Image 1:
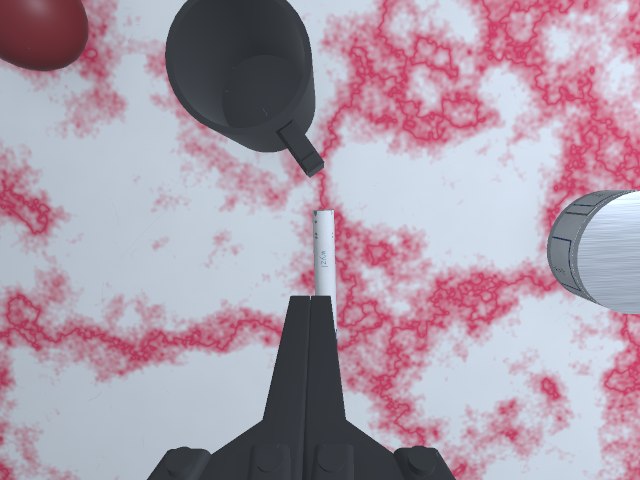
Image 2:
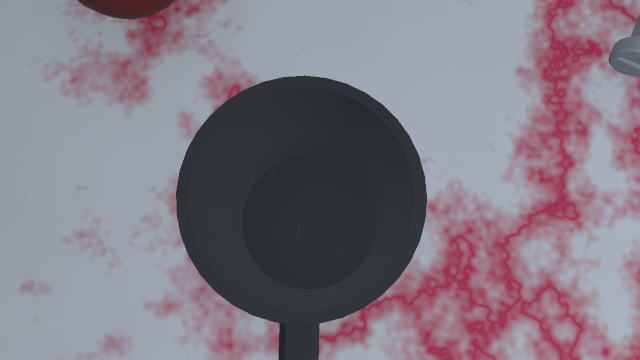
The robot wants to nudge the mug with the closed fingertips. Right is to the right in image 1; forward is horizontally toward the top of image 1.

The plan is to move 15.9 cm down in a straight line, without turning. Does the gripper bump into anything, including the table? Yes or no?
Yes
